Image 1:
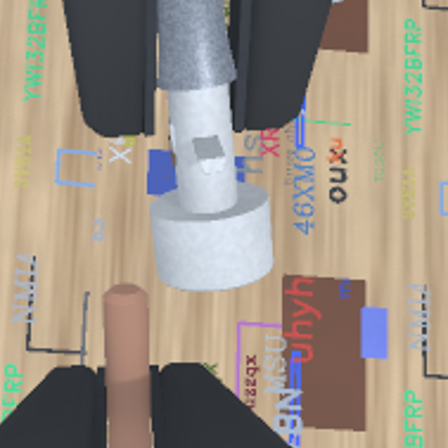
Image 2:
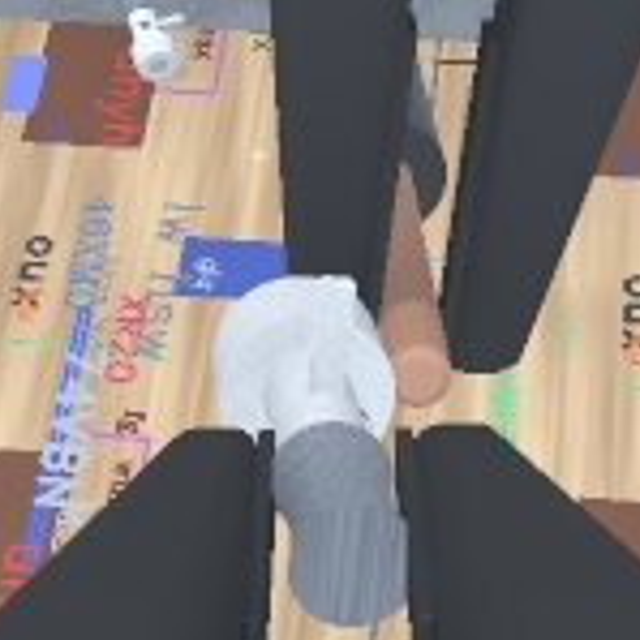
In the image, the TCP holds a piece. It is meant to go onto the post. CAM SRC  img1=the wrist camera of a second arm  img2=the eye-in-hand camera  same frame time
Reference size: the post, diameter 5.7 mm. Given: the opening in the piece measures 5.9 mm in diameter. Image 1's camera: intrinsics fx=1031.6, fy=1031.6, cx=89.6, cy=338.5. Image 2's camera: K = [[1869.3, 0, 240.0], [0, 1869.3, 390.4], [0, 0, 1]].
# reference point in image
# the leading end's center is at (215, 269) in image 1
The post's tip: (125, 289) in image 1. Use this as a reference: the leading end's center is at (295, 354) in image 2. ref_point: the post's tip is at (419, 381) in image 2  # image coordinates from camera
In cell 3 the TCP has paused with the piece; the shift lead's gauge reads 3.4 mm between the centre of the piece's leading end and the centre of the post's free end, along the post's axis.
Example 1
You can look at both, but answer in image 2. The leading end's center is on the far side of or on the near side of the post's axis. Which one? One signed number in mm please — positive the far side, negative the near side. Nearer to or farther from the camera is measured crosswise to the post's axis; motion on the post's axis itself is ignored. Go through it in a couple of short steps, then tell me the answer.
Image 2: leading end at (295, 354), post at (419, 381)
Image 1: leading end at (215, 269), post at (125, 289)
Let g be the gap along the axis, d the offset away from image 2's camera, and s the offset to the right in image 2
s ≈ -9.9 mm
In image 2 it looks -3.8 mm out along the axis: 0.42 g + 0.91 d + 0.07 s = -3.8
In image 1 it looks 2.0 mm out along the axis: 0.93 g + 0.37 d - 0.07 s = 2.0
Solving: g = 3.4 mm, d = -5.0 mm
=> -5.0
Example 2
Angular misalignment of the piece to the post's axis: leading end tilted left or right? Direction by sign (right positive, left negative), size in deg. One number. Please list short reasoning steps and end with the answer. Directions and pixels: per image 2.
Leading end at (295, 354)
30 mm back along its center line: (344, 529)
If it were straight, that would be at (299, 532)
The difference has a component of 45.7 px right
At about 14.95 px/mm, that's 45.7 / 14.95 = 3.1 mm
Its back end leans asin(3.1 / 30) = 6° that way, so its leading end points left
=> -6
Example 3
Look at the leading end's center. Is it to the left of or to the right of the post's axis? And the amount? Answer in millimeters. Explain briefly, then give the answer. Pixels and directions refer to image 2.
Leading end at (295, 354), post at (419, 381)
Gap along the axis ≈ 3.4 mm
Pushed straight on, it lands at (295, 337)
Its miss has a component of 119.3 px left
Scale that way ≈ 12.0 px/mm
Offset = 119.3 / 12.0 = 9.9 mm
=> Left, 9.9 mm
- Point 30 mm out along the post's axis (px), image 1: (117, 38)
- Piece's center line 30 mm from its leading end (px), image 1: (189, 9)
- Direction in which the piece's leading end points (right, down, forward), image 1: [0.14, 0.89, 0.43]
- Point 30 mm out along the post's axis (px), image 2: (448, 559)
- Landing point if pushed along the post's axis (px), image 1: (214, 295)
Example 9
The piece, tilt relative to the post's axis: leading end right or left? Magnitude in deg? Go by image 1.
Right, 6 deg
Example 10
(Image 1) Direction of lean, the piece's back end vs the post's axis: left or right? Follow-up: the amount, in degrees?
Left, 6 deg
